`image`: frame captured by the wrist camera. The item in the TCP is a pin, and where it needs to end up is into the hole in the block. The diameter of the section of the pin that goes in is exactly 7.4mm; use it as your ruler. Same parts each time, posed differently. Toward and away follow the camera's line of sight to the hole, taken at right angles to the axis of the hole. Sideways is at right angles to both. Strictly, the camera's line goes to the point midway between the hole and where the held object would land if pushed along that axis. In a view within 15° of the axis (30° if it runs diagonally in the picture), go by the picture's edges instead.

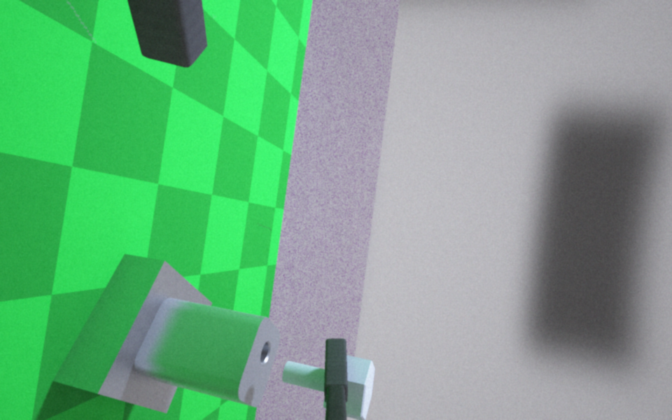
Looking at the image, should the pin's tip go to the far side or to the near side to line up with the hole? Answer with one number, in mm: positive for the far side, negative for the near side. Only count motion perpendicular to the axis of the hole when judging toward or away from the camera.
+5.3

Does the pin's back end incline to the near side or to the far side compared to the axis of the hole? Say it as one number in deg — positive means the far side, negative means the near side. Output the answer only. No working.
0.0

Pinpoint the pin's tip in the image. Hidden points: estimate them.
(286, 371)

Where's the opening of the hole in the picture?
(265, 352)

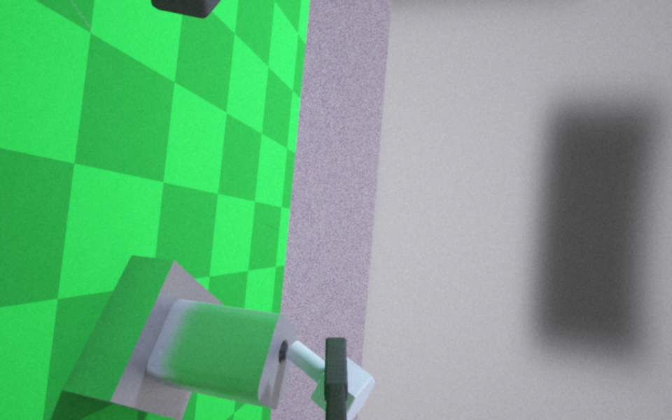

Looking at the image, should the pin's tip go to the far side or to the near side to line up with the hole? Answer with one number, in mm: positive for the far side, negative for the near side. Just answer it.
-1.5

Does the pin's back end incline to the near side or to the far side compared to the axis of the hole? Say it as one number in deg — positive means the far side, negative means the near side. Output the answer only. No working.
-4.4

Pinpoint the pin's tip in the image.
(292, 349)

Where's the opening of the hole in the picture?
(283, 352)

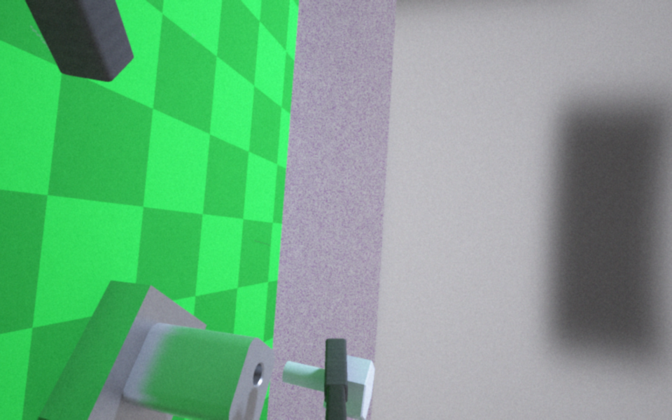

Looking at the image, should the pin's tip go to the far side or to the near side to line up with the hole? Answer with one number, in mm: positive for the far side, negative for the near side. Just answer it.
+1.5

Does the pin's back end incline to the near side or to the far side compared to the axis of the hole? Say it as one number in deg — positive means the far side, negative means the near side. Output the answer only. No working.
+3.0

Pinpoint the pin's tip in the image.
(286, 371)

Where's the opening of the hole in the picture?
(258, 374)

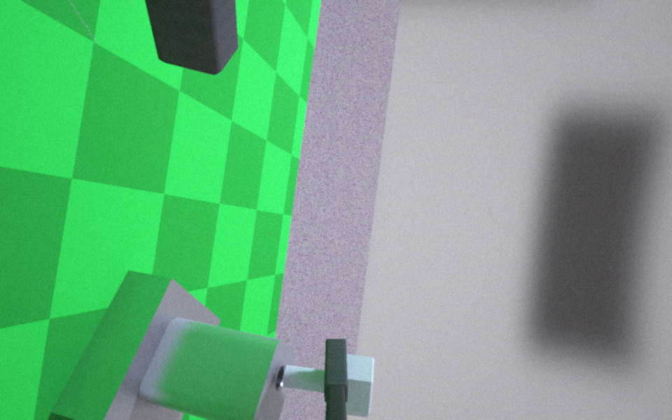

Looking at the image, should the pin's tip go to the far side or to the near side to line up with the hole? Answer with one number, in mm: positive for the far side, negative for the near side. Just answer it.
+1.0

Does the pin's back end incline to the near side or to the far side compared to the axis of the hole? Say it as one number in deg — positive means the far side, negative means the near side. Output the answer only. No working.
+8.6

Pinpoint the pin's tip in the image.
(285, 376)

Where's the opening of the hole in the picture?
(280, 377)

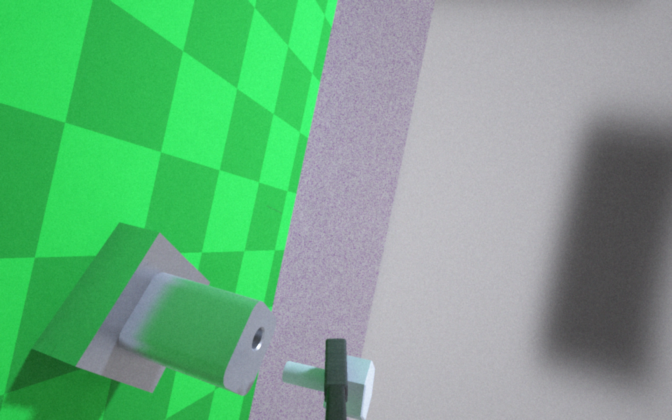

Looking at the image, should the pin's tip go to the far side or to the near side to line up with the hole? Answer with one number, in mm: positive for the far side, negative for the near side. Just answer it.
-8.5

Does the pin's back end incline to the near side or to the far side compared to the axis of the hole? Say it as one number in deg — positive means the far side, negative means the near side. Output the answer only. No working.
+0.5

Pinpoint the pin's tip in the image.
(286, 371)

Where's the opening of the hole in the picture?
(258, 339)

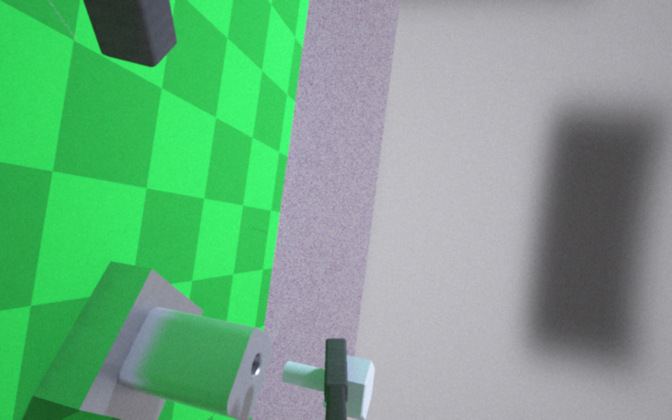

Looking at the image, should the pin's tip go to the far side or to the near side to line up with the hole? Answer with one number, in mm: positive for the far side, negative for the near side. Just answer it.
0.0

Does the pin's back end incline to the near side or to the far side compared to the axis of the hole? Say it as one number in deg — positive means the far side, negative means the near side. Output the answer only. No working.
0.0

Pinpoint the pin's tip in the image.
(286, 371)

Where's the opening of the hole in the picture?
(256, 364)

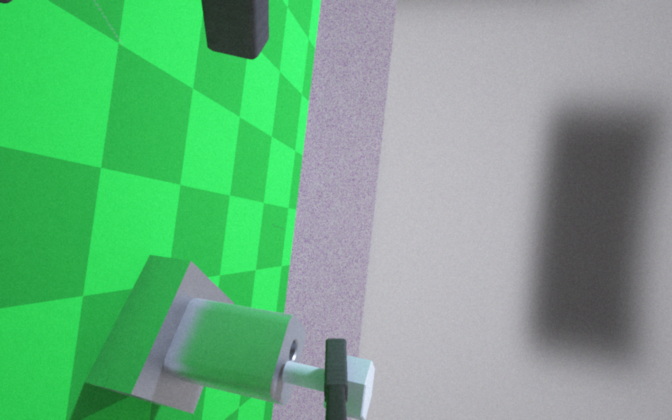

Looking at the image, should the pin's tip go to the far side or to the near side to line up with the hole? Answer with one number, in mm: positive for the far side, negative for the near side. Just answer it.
+7.3

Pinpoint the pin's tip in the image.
(286, 371)

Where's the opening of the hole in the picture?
(293, 350)

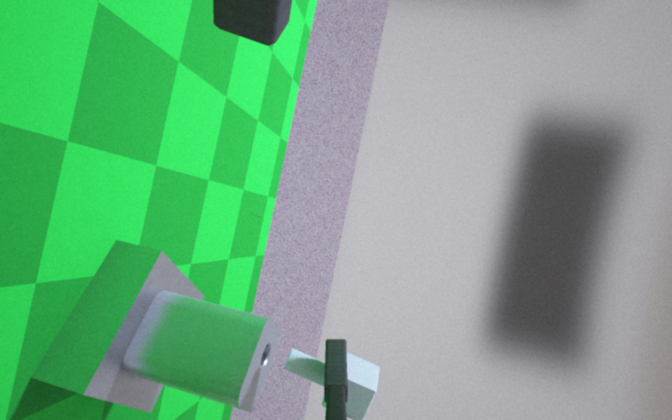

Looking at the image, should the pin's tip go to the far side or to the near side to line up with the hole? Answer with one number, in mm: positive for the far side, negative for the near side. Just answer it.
+4.7

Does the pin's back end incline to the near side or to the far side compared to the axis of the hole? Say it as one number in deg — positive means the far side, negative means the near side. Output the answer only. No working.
+16.2

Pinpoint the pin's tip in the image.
(287, 358)

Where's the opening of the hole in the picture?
(265, 355)
